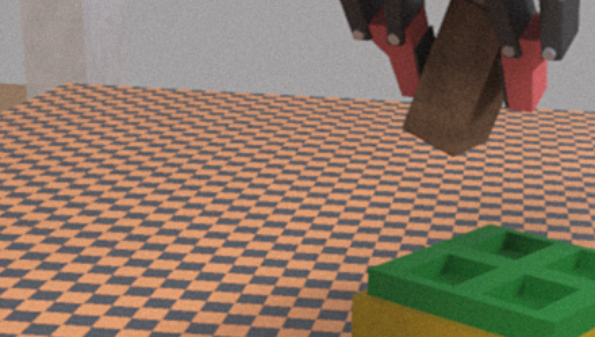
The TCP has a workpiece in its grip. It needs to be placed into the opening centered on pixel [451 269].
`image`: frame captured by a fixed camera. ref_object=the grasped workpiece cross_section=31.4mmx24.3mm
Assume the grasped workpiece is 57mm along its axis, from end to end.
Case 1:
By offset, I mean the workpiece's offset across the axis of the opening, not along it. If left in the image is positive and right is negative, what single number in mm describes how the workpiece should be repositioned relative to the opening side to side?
-5 mm
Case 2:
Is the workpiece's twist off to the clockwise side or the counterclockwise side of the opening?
counterclockwise
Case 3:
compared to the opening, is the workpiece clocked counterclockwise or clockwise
counterclockwise
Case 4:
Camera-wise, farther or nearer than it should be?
Nearer
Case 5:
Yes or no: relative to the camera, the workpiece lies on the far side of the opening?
No
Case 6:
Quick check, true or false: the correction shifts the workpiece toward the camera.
False
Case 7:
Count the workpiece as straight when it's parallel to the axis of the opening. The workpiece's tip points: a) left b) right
a
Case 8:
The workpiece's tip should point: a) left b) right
b
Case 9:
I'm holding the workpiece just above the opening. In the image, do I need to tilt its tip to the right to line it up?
Yes
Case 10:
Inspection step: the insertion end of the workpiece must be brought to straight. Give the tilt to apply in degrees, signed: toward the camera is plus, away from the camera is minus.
9°
